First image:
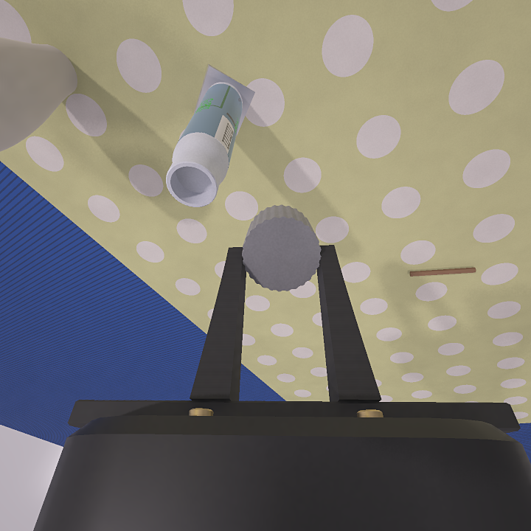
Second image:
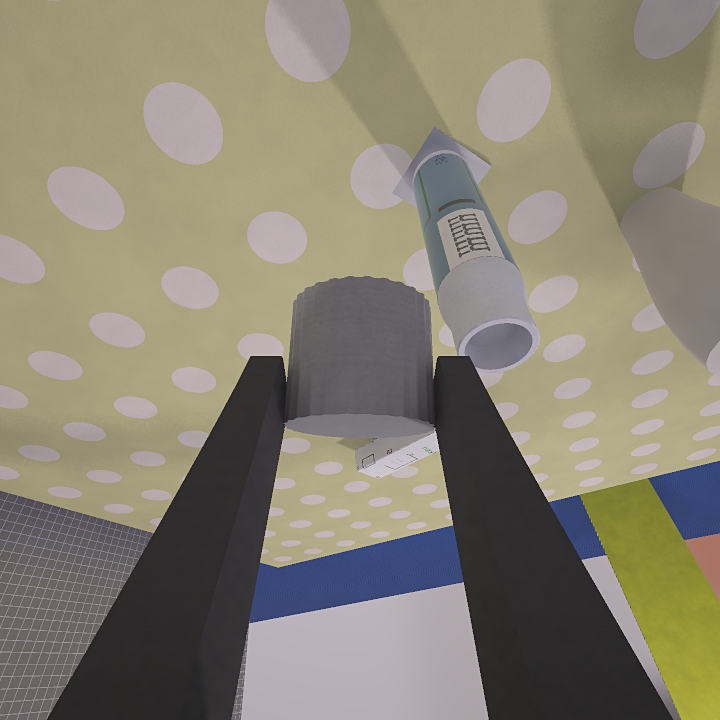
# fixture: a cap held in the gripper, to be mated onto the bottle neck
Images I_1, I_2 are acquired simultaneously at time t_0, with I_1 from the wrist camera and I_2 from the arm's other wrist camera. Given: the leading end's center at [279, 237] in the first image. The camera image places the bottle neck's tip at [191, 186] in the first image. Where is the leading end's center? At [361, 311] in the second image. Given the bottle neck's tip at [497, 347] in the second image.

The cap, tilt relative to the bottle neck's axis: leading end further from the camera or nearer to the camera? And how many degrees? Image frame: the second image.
Nearer, 23°
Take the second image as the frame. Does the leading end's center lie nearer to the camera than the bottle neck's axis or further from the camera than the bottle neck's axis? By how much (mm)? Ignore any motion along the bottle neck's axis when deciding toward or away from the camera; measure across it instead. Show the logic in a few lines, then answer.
The second image: leading end at [361, 311], bottle neck at [497, 347]
The first image: leading end at [279, 237], bottle neck at [191, 186]
Let g be the gap along the axis, d the offset away from the second image's camera, and s the offset to the right in the second image
s ≈ -27.8 mm
In the second image it looks -15.1 mm out along the axis: 0.75 g + 0.66 d + 0.12 s = -15.1
In the first image it looks 4.4 mm out along the axis: 0.55 g - 0.56 d + 0.61 s = 4.4
Solving: g = 9.6 mm, d = -28.7 mm
Final answer: Nearer, 28.7 mm
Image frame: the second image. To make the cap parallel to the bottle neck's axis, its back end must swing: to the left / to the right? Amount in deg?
Right, 8°
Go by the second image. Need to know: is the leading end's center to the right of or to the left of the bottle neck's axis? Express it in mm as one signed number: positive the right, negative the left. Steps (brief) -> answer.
Leading end at [361, 311], bottle neck at [497, 347]
Gap along the axis ≈ 9.5 mm
Pushed straight on, it lands at [361, 283]
Its miss has a component of 120.4 px to the left
Scale that way ≈ 4.33 px/mm
Offset = 120.4 / 4.33 = 27.8 mm
Final answer: -27.8
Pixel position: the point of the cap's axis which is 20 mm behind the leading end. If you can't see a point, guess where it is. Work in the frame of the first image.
[281, 252]
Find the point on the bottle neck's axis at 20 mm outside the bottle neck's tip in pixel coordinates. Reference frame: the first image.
[180, 215]
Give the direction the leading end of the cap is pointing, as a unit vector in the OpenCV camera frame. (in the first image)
[0.03, -0.36, 0.93]
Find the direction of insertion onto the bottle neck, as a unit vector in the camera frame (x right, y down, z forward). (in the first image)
[0.02, -0.71, 0.70]
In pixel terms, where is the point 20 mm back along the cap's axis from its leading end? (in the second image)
[359, 409]
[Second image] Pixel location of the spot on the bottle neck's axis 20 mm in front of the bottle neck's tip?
[519, 412]
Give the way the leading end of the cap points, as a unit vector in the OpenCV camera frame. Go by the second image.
[0.02, -0.95, 0.32]
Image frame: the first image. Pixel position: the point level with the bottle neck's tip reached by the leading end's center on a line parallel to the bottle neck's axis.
[279, 223]
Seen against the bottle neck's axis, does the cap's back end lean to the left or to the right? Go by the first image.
Left
